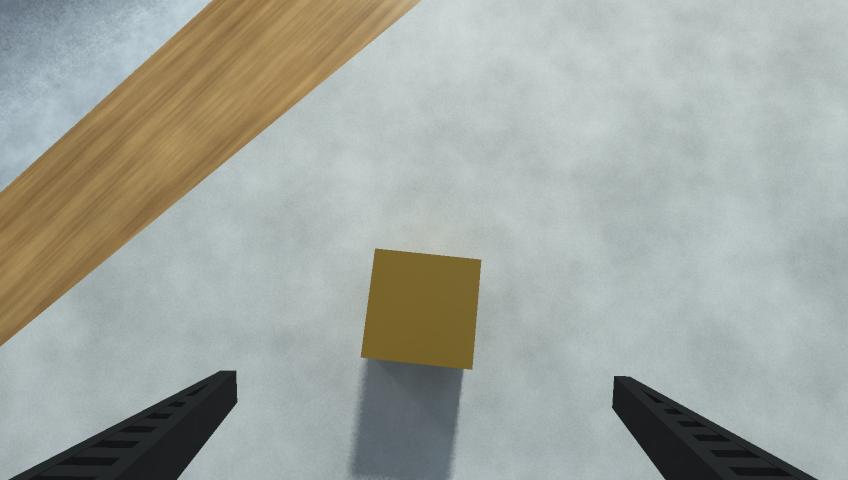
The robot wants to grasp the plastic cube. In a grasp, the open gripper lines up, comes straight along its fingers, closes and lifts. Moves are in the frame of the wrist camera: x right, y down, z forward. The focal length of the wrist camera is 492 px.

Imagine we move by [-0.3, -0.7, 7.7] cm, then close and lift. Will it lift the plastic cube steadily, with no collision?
Yes
